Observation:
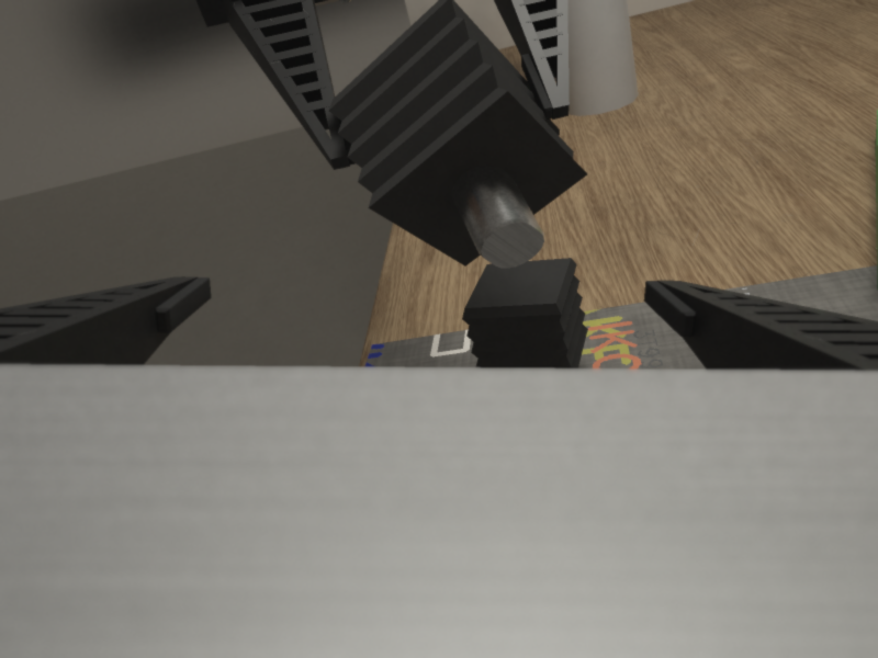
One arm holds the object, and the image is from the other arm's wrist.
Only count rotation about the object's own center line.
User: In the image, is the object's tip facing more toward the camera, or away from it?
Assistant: toward

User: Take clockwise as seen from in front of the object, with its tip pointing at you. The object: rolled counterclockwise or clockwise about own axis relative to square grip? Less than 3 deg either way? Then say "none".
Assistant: counterclockwise
